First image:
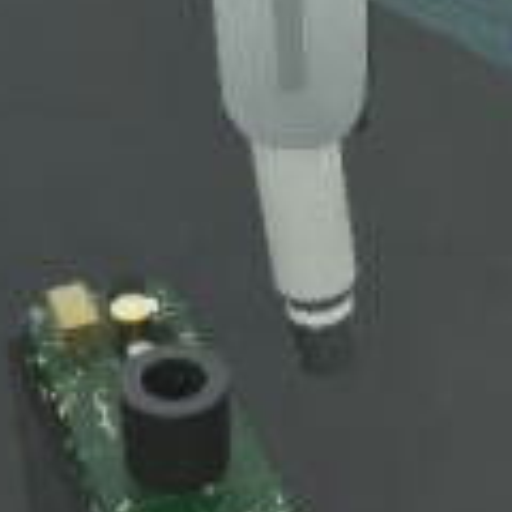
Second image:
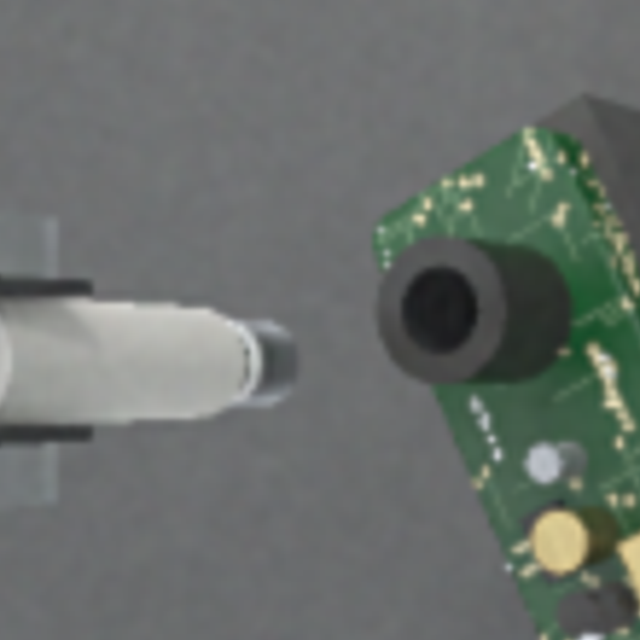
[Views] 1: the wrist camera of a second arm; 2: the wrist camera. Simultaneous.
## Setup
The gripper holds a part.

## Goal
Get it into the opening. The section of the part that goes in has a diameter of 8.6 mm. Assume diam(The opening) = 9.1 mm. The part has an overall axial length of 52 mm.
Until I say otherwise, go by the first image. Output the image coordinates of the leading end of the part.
(327, 357)
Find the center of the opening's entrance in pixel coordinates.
(173, 378)
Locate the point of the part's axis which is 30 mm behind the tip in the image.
(299, 174)
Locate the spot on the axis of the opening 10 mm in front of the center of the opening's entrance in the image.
(171, 321)
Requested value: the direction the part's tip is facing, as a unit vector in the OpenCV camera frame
[0.17, 0.65, 0.74]
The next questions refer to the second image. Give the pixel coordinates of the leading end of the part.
(264, 363)
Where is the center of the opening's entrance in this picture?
(439, 310)
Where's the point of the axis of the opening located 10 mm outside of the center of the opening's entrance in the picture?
(385, 307)
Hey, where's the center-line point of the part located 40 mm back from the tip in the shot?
(40, 361)
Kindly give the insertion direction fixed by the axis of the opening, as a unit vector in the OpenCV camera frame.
[0.42, 0.00, 0.91]
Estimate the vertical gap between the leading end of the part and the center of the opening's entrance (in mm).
1.2 mm
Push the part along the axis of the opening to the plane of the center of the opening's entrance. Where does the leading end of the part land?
(271, 363)
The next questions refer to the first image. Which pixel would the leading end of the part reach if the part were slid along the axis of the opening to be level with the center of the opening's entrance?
(327, 364)
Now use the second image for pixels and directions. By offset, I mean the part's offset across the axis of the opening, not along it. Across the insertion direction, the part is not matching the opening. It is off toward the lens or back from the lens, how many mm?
Back from the lens, 20.5 mm.
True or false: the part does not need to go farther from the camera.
True
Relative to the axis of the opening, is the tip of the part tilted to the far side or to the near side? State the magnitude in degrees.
far side, 9 degrees
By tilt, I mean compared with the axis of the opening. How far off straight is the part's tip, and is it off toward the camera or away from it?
9°, away from the camera
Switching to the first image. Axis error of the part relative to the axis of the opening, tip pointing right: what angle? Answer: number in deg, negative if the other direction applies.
+9
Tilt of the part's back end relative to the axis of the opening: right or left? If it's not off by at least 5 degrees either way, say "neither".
left
